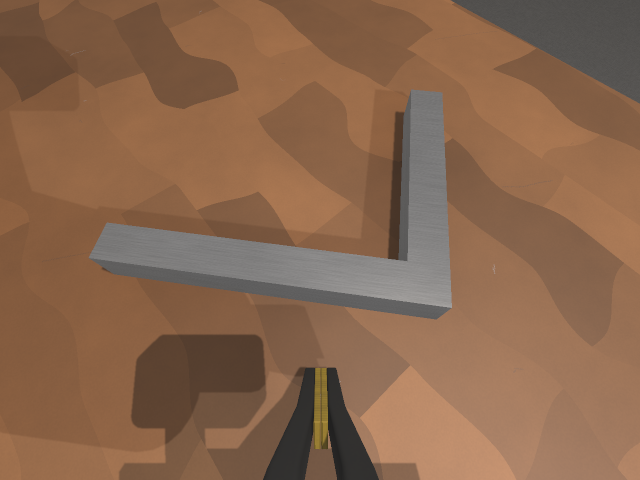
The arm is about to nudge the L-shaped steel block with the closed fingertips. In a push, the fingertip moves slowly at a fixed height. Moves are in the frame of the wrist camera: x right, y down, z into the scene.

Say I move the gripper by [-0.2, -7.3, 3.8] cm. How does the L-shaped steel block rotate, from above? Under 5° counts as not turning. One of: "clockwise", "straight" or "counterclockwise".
clockwise

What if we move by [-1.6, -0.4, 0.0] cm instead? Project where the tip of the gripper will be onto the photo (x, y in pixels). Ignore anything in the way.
[283, 369]
